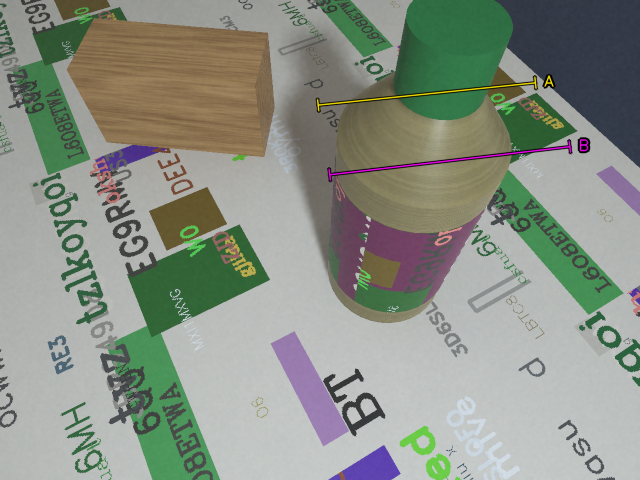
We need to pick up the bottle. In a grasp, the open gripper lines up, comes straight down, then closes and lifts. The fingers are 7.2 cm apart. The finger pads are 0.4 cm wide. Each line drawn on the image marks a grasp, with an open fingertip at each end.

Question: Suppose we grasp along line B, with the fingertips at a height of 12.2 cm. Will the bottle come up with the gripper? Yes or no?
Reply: No
